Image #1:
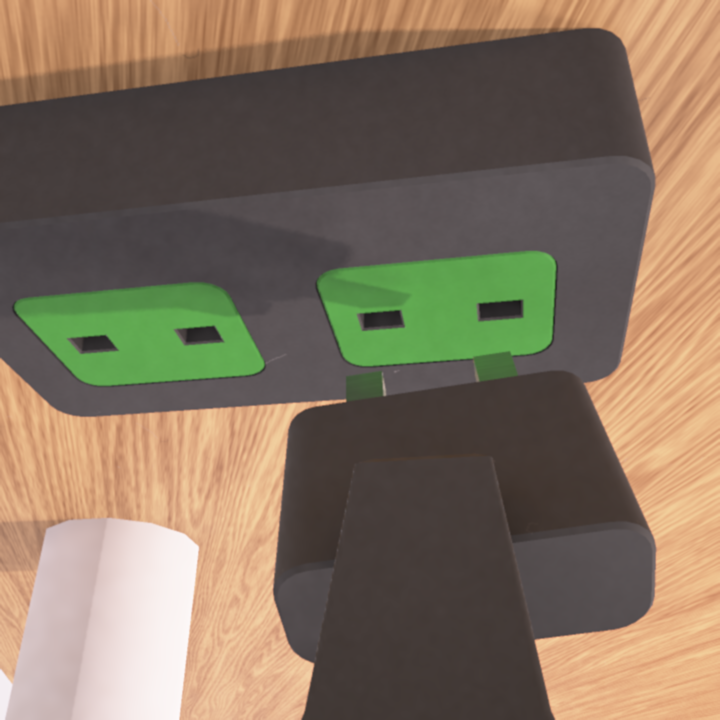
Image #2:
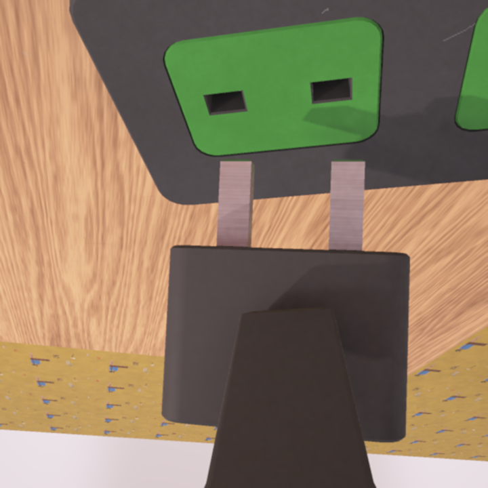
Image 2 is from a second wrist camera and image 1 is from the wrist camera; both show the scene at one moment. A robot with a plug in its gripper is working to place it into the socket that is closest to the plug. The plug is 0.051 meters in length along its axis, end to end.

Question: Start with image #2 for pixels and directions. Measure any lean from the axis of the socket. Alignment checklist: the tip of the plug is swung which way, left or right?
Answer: right
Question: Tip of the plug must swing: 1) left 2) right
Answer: 1
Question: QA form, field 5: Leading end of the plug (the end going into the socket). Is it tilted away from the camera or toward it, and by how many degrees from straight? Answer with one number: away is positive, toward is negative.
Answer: -26.8°
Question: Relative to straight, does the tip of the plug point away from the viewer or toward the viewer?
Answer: toward
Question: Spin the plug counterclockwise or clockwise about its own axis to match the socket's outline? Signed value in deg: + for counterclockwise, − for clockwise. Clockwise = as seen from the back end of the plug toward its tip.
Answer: 0.0
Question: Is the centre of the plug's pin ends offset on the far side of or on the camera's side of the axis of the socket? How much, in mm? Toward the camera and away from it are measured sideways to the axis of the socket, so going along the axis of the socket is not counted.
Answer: Far side, 3.7 mm
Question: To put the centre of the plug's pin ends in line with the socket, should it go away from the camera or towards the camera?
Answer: Towards
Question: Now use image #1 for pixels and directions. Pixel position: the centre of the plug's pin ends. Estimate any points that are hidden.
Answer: (428, 371)
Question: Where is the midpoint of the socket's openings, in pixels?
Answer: (440, 315)
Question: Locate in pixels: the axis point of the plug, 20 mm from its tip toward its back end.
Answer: (440, 443)
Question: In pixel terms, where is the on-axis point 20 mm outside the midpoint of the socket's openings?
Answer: (444, 411)
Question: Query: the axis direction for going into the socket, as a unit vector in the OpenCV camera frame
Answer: [0.01, -0.86, 0.52]
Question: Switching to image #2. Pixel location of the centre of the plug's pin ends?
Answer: (292, 161)
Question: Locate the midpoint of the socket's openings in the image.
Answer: (277, 97)
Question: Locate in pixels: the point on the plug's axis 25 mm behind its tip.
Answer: (287, 287)
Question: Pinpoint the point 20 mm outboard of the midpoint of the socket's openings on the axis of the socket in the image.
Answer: (279, 173)
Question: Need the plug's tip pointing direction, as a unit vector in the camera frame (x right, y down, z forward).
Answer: [0.04, -1.00, 0.07]
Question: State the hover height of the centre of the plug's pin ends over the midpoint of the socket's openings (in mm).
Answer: 14.0 mm
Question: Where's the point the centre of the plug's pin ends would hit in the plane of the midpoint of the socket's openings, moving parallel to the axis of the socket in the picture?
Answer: (290, 109)
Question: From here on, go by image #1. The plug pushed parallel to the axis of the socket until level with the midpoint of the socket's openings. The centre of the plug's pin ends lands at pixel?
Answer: (426, 304)
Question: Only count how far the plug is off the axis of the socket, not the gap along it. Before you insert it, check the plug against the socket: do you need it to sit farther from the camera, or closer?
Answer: Farther
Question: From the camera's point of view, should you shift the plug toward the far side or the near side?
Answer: The far side
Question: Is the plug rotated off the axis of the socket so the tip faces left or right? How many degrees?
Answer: Left, 4.3°
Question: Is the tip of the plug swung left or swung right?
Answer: It's swung left.
